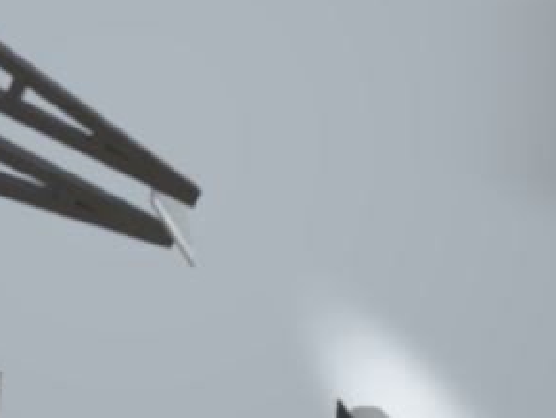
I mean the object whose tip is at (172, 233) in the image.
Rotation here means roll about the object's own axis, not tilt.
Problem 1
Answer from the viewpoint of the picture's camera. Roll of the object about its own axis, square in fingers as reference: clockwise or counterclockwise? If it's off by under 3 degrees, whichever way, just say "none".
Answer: clockwise
